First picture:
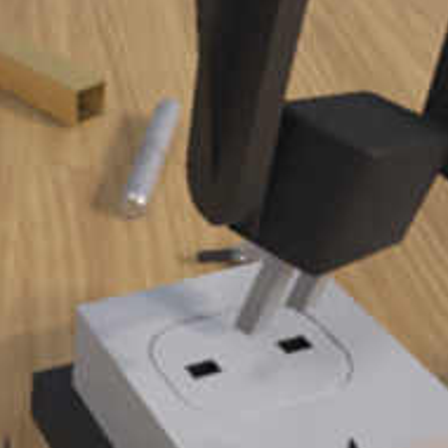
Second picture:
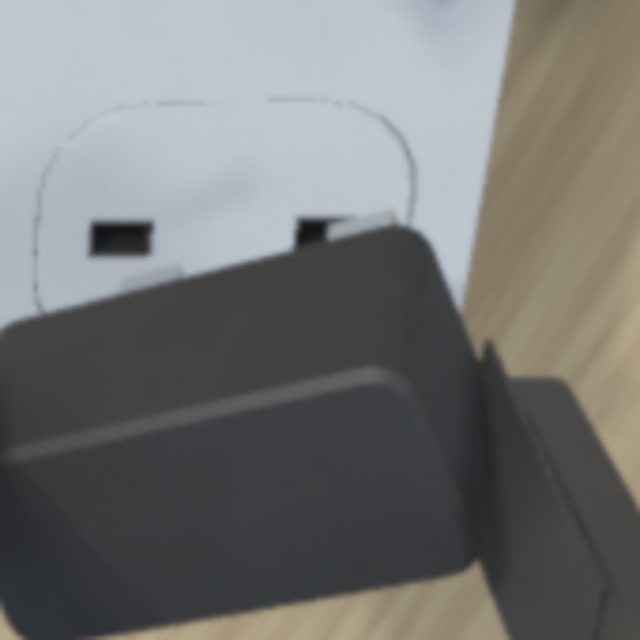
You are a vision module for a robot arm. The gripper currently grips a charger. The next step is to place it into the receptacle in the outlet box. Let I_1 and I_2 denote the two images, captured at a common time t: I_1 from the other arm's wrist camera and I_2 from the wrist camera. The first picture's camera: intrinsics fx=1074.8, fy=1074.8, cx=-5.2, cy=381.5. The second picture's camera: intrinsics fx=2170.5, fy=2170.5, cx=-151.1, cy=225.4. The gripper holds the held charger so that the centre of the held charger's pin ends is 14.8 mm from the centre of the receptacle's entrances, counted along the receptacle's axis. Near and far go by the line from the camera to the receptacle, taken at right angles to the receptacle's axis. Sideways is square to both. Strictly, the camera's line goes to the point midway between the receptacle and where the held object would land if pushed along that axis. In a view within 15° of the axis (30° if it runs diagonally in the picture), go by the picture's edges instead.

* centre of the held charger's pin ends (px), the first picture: (274, 318)
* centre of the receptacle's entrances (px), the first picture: (249, 356)
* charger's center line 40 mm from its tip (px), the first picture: (365, 131)
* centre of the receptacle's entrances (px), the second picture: (223, 236)
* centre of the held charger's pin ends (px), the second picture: (261, 258)
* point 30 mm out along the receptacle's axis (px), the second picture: (285, 397)
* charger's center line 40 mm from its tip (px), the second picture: (201, 504)
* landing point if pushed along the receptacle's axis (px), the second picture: (231, 185)
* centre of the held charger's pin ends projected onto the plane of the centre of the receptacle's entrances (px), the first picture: (263, 374)

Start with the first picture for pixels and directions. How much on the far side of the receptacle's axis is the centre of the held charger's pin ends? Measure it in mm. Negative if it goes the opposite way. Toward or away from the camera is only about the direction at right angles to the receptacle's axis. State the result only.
-5

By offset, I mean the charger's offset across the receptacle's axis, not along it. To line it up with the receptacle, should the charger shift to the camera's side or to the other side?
the other side

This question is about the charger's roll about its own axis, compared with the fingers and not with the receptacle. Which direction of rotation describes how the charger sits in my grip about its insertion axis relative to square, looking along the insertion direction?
Counterclockwise

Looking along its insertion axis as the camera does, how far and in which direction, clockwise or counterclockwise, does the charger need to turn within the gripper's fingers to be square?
It needs to turn 27° clockwise in the fingers.

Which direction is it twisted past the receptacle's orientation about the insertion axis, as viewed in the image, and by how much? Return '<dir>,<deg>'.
counterclockwise,27

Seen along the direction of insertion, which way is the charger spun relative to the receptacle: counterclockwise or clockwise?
It's spun counterclockwise.

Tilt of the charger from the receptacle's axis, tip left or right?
left

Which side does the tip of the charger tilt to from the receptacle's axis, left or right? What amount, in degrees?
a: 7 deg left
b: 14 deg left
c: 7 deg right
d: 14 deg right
b

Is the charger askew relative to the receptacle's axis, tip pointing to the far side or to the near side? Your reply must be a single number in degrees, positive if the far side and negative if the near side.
-13

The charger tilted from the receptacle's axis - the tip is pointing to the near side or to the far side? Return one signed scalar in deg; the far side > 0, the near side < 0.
-13

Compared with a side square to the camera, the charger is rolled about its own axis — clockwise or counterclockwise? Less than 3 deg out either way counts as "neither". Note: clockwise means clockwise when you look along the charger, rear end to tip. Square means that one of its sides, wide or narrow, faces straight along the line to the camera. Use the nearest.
clockwise

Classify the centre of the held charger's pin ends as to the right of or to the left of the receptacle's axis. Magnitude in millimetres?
right, 4 mm

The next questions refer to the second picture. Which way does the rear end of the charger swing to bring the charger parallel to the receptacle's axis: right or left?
right

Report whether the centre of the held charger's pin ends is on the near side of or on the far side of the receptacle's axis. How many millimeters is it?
near side, 6 mm

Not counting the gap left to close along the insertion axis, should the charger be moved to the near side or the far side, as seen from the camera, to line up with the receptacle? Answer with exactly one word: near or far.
far
